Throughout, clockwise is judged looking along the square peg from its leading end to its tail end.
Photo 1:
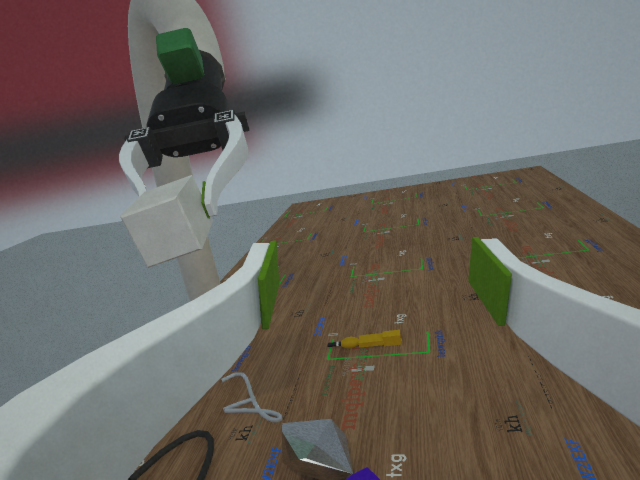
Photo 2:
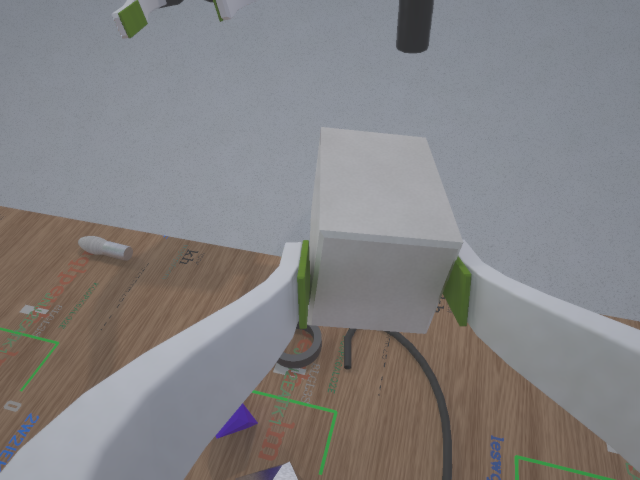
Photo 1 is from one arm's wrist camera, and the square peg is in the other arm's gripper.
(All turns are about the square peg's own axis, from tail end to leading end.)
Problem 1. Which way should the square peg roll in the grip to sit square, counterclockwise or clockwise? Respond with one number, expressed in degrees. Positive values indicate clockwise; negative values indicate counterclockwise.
7.8

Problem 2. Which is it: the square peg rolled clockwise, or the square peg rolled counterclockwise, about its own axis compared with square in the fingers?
counterclockwise
